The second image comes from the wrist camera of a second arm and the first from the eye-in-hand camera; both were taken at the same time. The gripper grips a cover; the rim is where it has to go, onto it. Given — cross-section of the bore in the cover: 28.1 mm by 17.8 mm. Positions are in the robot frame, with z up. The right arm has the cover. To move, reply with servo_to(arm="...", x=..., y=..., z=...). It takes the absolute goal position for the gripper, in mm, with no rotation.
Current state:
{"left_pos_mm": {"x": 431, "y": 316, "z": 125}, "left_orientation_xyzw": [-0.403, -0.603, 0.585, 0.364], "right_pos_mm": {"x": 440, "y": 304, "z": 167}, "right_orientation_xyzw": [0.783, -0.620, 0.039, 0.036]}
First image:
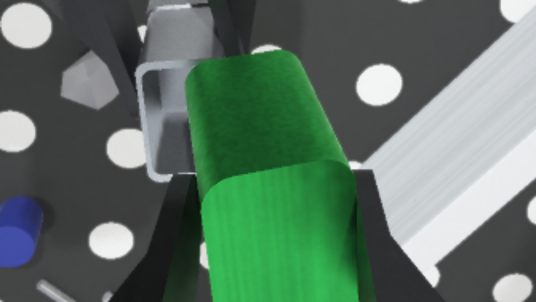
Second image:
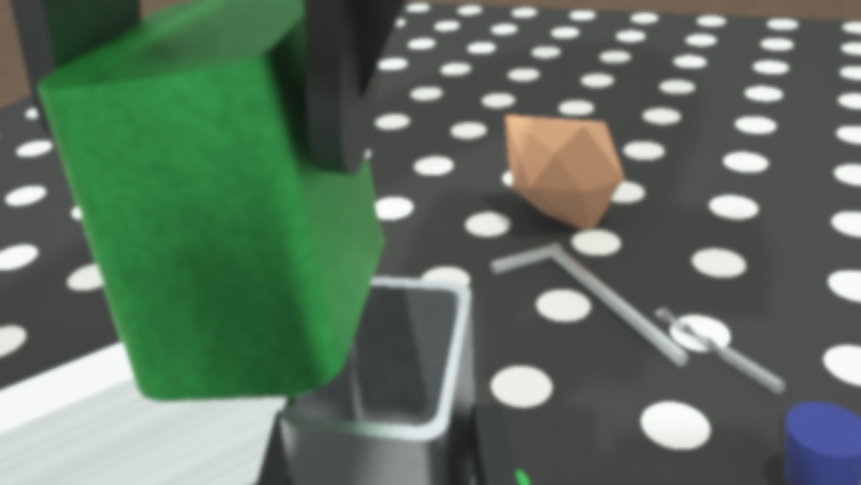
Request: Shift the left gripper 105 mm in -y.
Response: servo_to(arm="left", x=431, y=211, z=125)

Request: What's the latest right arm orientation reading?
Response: [0.783, -0.620, 0.039, 0.036]
